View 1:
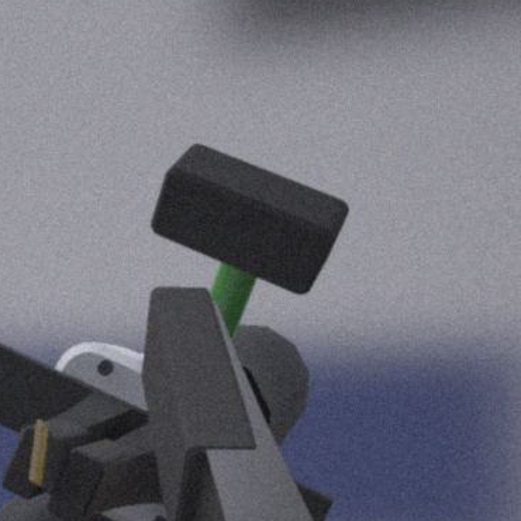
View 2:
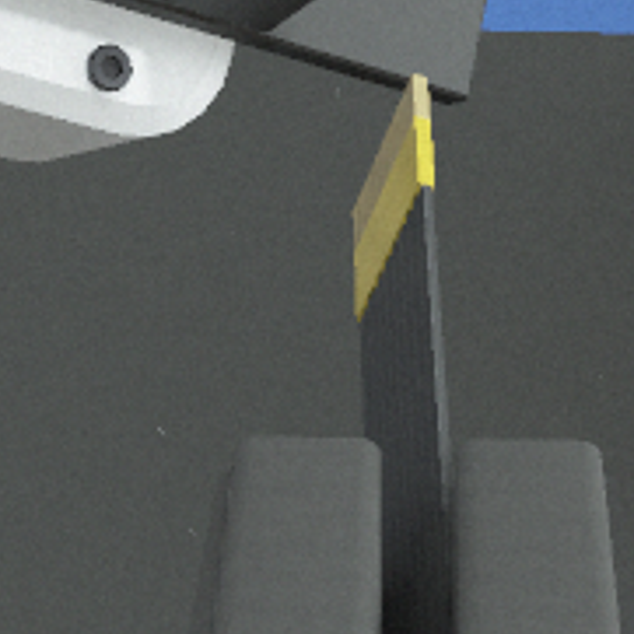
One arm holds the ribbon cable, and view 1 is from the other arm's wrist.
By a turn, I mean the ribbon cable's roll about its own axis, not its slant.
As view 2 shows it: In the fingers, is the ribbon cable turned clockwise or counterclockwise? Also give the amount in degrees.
Clockwise, 20°
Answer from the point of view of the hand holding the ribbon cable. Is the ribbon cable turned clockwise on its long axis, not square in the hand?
Yes
